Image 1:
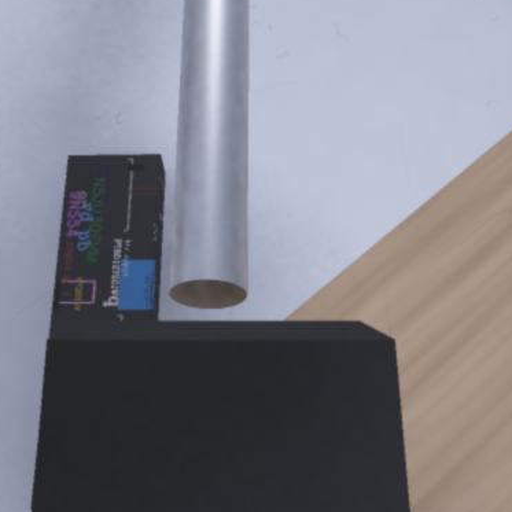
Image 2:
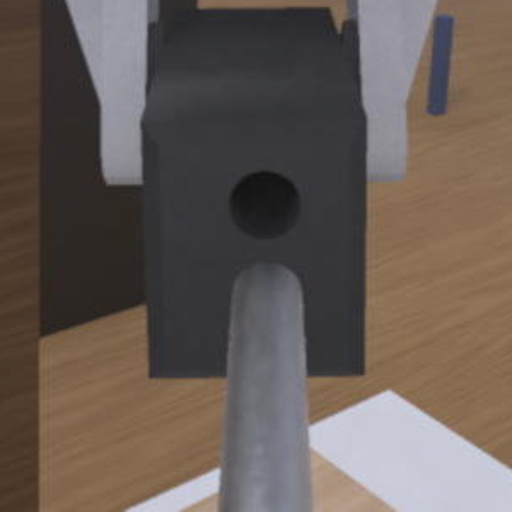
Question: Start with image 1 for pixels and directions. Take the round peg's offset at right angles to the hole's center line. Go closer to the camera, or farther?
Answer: Closer.
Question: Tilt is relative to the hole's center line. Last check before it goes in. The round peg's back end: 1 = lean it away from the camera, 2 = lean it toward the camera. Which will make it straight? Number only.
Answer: 2
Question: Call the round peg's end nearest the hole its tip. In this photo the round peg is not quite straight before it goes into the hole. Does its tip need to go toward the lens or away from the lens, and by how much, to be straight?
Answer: Away from the lens, 2°
